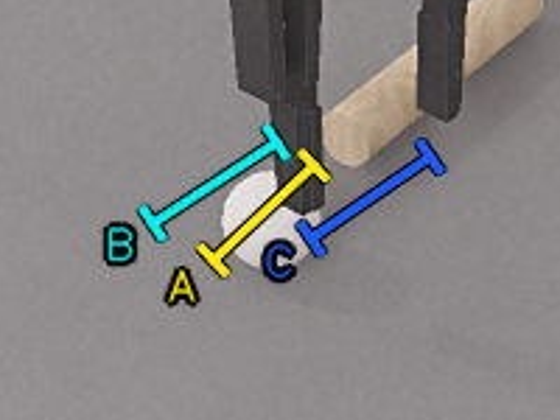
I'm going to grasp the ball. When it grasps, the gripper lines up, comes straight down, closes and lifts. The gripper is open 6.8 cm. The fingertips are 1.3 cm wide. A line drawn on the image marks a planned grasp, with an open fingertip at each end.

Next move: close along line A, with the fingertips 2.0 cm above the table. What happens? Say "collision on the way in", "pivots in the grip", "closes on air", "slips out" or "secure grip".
secure grip
